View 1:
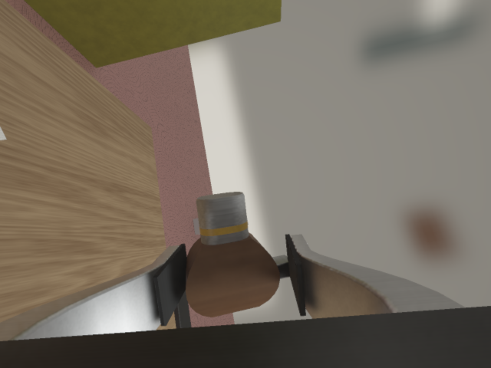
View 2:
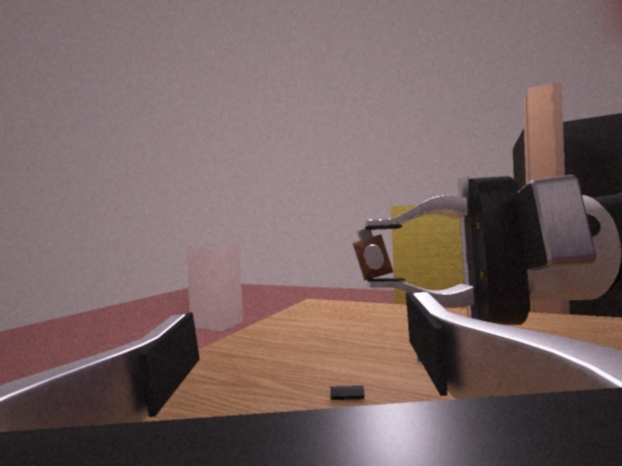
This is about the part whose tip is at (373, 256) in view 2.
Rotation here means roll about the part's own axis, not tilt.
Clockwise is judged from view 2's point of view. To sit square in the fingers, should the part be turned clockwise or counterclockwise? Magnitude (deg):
Clockwise, 15°
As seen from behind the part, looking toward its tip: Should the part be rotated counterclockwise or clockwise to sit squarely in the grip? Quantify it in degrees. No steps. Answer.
Counterclockwise, 15°
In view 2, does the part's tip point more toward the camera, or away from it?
Toward
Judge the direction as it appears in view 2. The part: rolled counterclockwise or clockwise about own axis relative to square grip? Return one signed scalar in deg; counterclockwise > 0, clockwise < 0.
15
